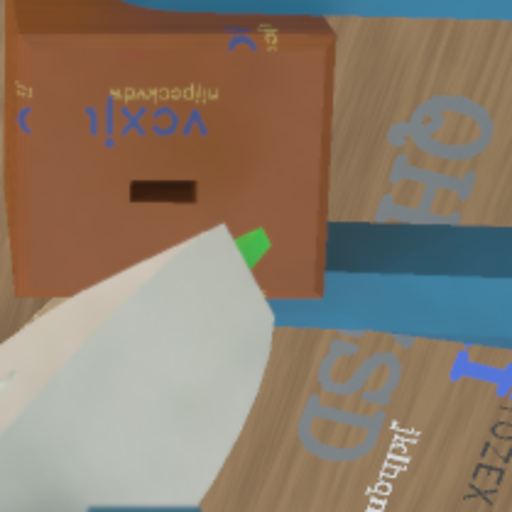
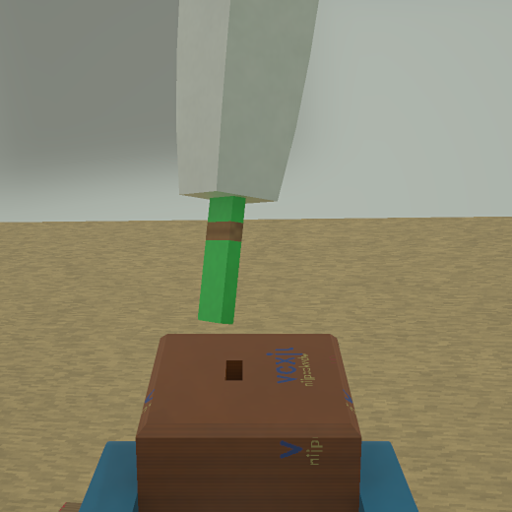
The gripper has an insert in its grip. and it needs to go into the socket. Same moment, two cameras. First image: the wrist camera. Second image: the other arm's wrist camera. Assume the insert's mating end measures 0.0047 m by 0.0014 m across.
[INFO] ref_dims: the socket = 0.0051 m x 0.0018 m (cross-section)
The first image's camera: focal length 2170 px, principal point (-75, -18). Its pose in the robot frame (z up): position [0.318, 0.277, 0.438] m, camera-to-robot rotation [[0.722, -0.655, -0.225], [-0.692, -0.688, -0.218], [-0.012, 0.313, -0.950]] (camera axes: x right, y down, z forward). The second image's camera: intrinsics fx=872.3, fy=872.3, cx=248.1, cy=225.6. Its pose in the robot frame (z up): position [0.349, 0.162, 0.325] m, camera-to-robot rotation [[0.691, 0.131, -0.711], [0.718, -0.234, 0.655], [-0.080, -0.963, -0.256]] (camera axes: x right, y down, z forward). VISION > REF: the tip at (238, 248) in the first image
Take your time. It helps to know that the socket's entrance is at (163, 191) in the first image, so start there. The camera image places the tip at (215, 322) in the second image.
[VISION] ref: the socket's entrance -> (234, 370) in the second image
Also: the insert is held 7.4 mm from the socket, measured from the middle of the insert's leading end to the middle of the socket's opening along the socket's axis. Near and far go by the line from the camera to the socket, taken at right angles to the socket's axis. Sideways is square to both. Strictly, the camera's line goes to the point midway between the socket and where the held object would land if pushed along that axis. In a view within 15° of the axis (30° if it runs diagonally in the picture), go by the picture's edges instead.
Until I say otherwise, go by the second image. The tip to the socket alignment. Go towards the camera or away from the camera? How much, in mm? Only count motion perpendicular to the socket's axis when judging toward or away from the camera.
away, 4.6 mm
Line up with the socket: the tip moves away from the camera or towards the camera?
away
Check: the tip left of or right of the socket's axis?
left
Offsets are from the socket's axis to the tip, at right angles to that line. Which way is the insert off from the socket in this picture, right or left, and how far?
Left, 1.9 mm
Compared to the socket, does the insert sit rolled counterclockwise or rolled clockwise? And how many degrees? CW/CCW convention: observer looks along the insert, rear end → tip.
counterclockwise, 31 degrees
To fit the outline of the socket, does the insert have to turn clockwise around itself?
yes
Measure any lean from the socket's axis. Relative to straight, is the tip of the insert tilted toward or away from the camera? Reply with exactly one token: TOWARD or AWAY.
TOWARD
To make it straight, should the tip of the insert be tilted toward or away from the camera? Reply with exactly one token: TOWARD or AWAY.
AWAY
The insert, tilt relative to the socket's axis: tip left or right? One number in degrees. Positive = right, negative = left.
-6
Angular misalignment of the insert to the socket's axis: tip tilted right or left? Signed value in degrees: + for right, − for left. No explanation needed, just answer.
-6
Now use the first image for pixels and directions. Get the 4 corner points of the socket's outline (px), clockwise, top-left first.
(130, 180), (197, 180), (196, 203), (129, 202)
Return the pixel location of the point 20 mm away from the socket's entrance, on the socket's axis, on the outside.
(195, 290)
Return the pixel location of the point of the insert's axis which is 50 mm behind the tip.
(34, 482)
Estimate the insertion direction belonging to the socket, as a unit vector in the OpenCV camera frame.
[0.00, -0.24, 0.97]
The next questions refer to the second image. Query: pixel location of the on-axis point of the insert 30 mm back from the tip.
(244, 28)
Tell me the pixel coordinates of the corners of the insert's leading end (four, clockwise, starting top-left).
(197, 319), (209, 320), (233, 324), (220, 323)
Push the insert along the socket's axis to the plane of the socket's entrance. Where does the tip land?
(215, 389)
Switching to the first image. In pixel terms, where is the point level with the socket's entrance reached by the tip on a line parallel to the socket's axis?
(225, 214)
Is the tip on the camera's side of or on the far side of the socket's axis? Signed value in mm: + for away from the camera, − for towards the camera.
3.3
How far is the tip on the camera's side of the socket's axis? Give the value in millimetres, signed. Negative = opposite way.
-3.3
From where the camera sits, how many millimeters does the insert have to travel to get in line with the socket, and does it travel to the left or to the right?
3.8 mm, to the left
